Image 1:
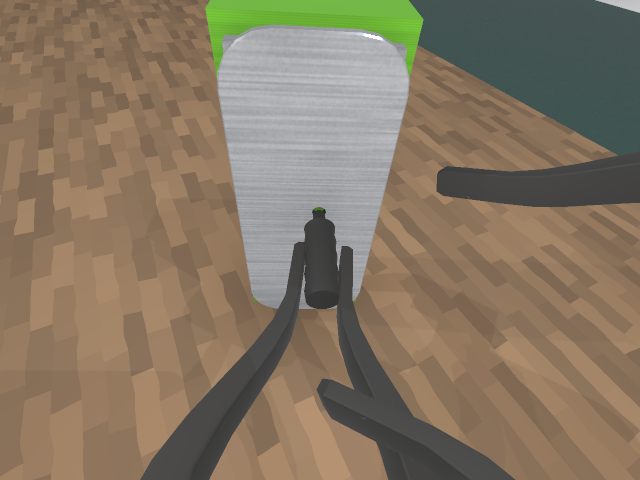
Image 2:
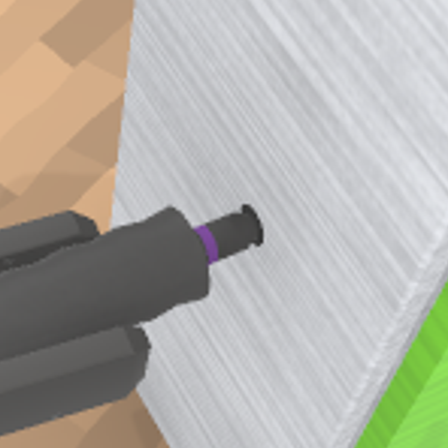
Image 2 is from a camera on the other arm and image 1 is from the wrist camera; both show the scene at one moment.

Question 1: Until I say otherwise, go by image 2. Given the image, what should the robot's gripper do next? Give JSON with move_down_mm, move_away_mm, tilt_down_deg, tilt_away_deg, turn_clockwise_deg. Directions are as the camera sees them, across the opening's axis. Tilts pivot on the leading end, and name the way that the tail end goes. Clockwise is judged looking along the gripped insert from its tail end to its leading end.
{"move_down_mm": -0.1, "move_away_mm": -0.2, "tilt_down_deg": 0, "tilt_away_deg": 0, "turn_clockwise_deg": 0}
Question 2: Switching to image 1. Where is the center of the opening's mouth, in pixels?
[318, 212]
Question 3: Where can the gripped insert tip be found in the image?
[318, 212]
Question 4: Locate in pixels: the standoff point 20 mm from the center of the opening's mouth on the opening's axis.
[321, 264]
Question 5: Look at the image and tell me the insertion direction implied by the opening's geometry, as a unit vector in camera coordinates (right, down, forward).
[-0.03, -0.74, 0.67]
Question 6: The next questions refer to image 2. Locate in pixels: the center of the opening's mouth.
[251, 225]
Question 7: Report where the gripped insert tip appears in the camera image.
[250, 226]
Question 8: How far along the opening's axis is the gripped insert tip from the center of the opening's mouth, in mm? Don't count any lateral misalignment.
0 mm
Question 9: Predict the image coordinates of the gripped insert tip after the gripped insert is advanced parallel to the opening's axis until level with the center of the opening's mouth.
[251, 226]
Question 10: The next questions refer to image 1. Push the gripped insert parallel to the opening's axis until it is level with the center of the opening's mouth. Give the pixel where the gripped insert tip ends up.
[318, 212]
